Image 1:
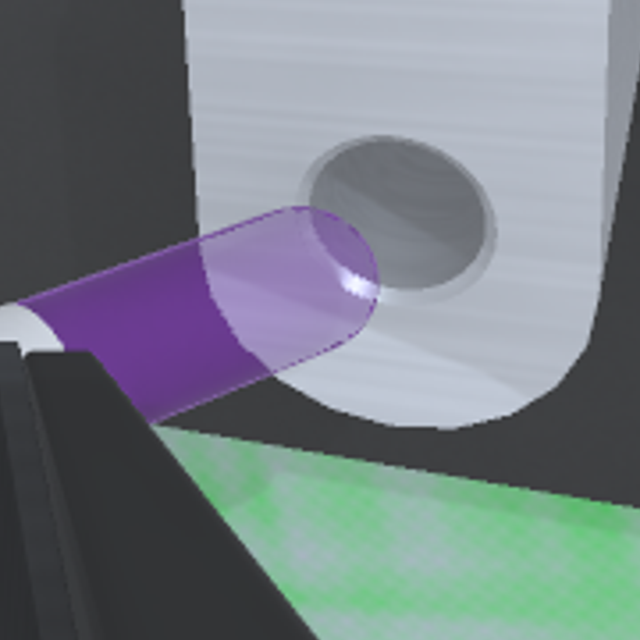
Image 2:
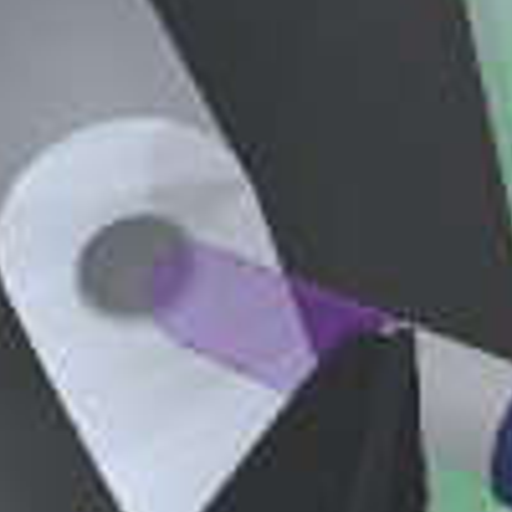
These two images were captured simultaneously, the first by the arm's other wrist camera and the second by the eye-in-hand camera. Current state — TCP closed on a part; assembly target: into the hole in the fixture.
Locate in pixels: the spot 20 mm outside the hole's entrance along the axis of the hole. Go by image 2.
(197, 421)
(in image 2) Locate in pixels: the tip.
(161, 279)
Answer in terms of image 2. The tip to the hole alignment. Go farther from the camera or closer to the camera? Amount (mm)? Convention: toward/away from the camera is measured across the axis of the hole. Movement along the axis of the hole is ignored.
farther, 0.8 mm
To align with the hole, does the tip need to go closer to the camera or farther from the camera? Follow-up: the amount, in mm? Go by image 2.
farther, 0.8 mm
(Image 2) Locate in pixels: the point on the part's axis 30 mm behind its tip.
(479, 414)
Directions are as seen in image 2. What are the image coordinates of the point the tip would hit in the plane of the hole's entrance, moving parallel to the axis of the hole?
(152, 257)
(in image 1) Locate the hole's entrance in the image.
(393, 222)
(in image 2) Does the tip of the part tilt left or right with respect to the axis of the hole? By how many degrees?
left, 32.2°
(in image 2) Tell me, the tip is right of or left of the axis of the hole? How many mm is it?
right, 1.5 mm
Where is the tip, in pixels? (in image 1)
(353, 259)
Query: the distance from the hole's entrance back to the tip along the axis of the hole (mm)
3.3 mm
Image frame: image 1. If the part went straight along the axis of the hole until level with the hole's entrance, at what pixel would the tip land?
(365, 230)
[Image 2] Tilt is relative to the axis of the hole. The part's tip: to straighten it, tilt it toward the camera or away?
Away, by 5.5°.
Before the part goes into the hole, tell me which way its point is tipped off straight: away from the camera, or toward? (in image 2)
Toward
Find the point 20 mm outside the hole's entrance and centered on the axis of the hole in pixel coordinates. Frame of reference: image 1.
(314, 426)
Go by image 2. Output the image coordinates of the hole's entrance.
(138, 271)
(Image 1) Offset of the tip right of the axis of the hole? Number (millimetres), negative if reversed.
-1.2
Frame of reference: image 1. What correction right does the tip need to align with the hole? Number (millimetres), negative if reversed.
1.2
